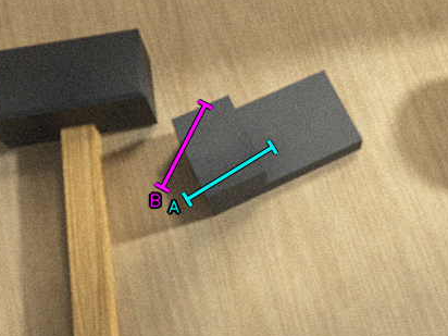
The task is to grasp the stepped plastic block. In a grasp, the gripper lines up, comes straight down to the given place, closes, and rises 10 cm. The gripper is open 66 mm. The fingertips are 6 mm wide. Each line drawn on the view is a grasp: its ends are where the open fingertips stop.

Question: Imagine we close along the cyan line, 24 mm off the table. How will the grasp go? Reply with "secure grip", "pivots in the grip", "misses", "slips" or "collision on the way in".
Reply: secure grip
